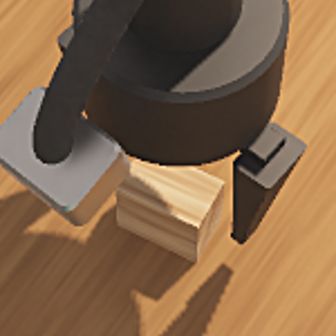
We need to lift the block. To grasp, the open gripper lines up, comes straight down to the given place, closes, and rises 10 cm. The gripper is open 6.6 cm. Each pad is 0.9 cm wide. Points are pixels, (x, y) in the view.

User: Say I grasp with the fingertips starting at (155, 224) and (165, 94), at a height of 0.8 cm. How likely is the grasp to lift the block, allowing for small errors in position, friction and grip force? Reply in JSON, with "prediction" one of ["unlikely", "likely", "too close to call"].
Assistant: {"prediction": "unlikely"}
